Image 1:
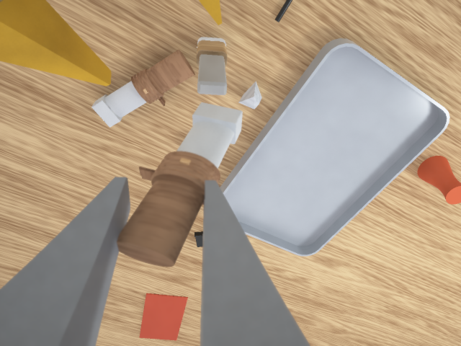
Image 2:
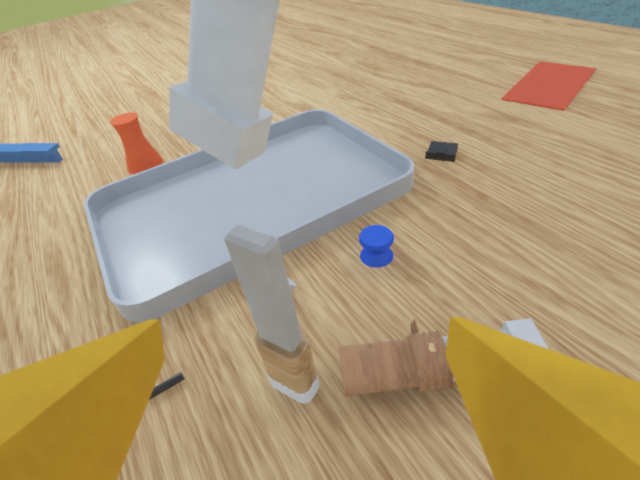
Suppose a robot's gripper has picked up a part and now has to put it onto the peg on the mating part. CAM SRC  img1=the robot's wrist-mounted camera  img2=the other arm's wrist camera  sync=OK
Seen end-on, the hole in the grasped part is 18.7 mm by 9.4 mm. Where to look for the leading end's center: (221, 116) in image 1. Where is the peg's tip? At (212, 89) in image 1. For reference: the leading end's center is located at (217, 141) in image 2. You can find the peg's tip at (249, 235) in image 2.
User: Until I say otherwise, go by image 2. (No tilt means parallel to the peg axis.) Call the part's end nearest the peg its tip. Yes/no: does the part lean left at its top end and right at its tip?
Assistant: no
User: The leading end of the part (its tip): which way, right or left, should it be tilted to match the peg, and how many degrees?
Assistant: Right, 20°
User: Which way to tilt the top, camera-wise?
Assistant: Away from the camera.
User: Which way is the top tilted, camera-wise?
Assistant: Toward the camera.
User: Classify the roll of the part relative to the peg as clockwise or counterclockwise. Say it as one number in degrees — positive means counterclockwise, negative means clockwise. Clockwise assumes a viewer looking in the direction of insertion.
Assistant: 1
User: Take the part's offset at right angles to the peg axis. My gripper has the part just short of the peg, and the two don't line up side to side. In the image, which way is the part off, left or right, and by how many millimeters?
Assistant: Left, 1 mm
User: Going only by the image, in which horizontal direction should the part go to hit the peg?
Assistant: Rightward
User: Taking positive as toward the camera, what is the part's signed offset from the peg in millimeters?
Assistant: -6 mm
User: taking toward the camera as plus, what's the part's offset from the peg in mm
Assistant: -6 mm
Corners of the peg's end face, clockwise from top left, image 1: (200, 84), (224, 86), (223, 93), (199, 92)
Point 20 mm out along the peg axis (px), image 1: (212, 103)
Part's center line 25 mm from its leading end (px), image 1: (204, 145)
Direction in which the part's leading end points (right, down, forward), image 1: [0.29, -0.65, 0.70]
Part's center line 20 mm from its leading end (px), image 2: (226, 67)
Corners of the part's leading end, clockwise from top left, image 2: (167, 129), (202, 115), (266, 152), (235, 170)
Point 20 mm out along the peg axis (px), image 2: (233, 180)
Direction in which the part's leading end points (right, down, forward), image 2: [-0.26, 0.70, 0.67]
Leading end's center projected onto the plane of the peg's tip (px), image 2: (243, 225)
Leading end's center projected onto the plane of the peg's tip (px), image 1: (219, 94)
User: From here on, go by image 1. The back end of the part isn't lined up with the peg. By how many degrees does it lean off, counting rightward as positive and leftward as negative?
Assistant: -20°
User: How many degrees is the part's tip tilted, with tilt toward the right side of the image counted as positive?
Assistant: 20°
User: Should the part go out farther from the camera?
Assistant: No
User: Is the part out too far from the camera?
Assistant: Yes
